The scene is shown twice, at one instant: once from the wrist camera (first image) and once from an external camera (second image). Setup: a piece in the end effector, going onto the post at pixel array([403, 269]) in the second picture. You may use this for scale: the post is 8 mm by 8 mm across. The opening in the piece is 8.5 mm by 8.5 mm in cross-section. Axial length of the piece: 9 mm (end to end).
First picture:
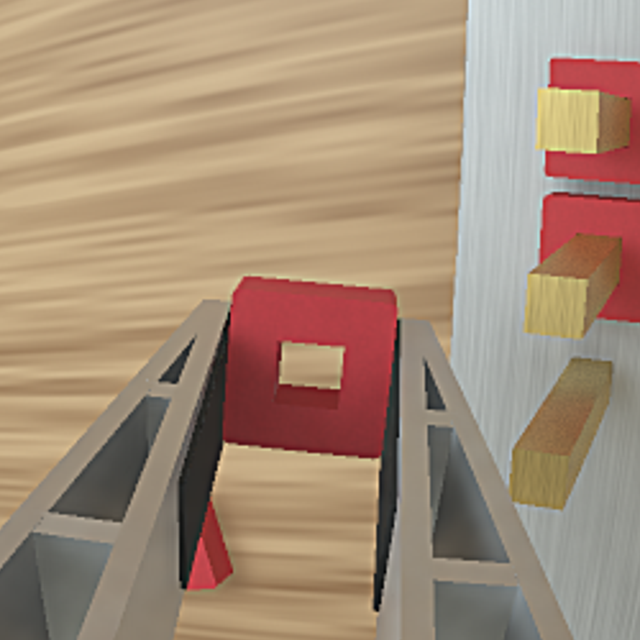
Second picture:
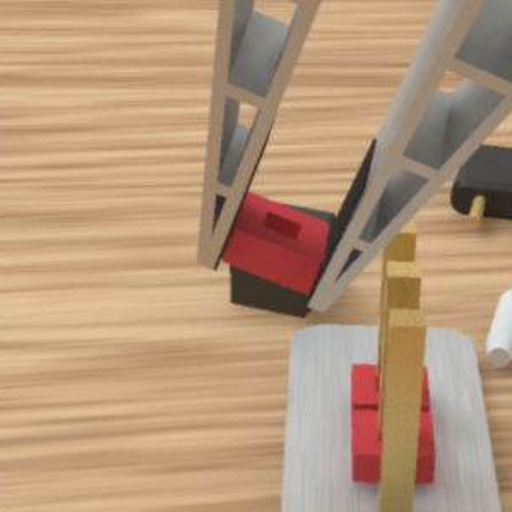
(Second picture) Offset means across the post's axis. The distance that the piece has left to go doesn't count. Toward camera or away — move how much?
10.0 mm away from the camera.

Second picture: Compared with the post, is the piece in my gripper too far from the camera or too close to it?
It's too close to the camera.

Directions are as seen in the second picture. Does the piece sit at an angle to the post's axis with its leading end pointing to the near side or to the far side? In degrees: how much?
1 degree to the far side

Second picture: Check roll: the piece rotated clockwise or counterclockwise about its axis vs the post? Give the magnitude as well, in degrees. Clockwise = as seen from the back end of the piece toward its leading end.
3 degrees clockwise

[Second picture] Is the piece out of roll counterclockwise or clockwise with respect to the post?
Clockwise

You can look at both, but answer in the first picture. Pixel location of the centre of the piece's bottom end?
(312, 357)

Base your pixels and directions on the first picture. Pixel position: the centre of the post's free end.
(555, 306)

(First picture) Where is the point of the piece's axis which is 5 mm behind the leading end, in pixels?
(309, 367)

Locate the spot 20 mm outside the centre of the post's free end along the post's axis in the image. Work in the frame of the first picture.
(526, 338)

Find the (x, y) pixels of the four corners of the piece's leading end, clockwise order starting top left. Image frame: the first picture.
(241, 274), (397, 289), (380, 436), (230, 421)

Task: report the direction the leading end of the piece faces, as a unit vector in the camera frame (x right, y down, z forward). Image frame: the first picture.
[0.09, -0.21, 0.97]

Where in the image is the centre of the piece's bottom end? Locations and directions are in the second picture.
(269, 258)

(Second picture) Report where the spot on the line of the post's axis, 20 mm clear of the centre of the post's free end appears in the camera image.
(409, 190)

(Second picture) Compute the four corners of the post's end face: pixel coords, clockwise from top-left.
(386, 261), (419, 262), (421, 277), (387, 276)

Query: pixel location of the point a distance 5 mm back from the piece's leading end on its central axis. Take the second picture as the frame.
(277, 239)

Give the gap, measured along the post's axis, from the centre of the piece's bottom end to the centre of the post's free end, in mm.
6.4

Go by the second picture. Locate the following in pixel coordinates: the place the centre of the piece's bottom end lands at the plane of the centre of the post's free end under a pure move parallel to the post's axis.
(269, 283)

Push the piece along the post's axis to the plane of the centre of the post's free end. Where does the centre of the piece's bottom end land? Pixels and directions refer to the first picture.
(329, 347)
